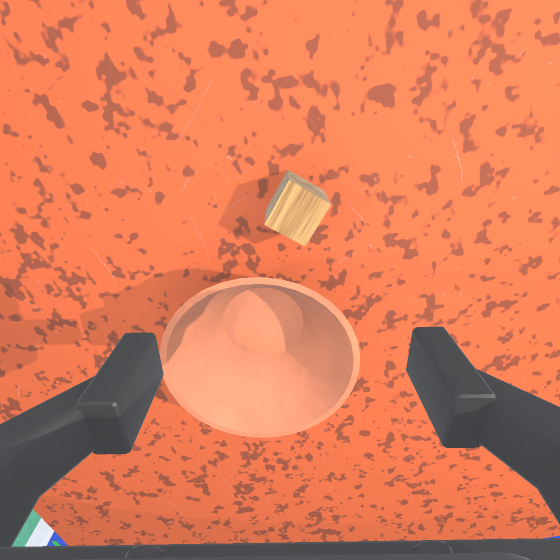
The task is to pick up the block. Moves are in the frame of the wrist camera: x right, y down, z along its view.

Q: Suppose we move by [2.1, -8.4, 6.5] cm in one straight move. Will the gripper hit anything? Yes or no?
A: No

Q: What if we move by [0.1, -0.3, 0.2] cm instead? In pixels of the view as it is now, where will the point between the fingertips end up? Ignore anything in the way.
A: [286, 339]

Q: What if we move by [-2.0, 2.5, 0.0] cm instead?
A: [211, 442]
